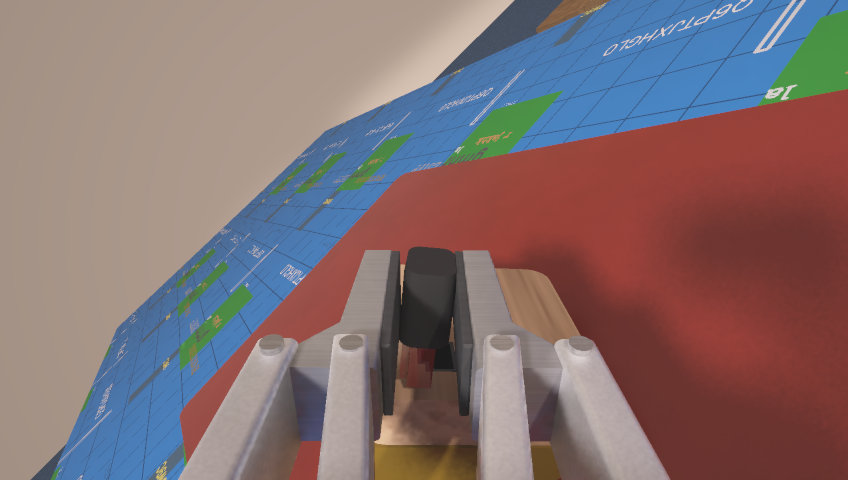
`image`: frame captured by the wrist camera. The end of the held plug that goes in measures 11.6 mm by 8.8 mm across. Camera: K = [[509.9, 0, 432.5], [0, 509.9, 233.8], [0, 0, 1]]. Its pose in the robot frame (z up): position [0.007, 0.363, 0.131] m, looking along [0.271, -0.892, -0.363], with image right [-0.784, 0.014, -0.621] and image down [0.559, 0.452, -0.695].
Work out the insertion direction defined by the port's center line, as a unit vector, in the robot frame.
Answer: [0.68, 0.05, -0.73]

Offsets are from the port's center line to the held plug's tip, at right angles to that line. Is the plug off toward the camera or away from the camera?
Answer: toward the camera

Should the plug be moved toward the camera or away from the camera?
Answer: away from the camera

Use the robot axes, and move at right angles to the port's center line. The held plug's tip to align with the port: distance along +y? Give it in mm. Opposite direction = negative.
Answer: -12

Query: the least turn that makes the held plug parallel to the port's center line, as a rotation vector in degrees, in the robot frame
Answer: [1, 1, 1]

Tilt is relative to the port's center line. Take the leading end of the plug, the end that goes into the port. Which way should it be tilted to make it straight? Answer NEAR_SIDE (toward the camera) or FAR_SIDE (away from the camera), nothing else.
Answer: NEAR_SIDE

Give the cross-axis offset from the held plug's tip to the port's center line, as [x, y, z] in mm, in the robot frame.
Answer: [-4.4, -12.4, -5.0]
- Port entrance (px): [440, 355]
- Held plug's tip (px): [418, 373]
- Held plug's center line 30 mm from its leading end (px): [429, 283]
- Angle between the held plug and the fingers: 92 degrees
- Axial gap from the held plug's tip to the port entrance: 3 mm
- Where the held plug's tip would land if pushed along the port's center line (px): [418, 382]
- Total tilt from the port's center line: 2 degrees
